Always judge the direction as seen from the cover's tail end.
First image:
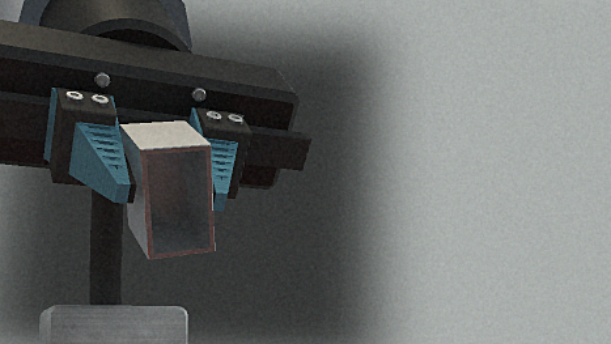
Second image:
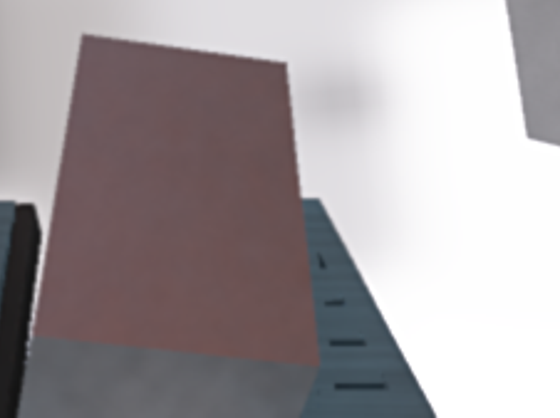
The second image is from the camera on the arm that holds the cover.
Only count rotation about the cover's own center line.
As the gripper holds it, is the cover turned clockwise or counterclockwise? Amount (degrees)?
11° clockwise
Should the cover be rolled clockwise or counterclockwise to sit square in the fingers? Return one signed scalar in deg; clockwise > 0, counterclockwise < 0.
-11
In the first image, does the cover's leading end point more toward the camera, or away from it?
toward
